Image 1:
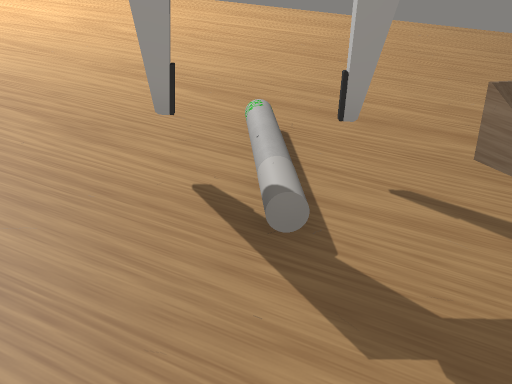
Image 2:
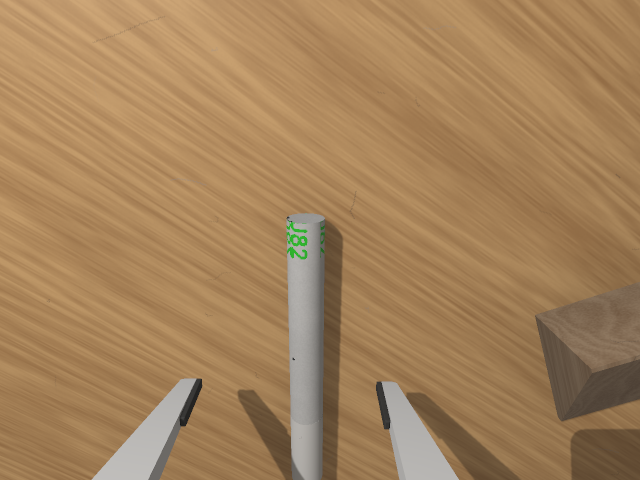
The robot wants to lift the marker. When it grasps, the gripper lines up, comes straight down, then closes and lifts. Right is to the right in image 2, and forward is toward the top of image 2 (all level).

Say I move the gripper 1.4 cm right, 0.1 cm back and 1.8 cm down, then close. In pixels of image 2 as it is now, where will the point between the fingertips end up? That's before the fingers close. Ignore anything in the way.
(320, 359)

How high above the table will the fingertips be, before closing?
0.6 cm

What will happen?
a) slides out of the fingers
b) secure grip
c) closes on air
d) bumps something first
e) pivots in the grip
b
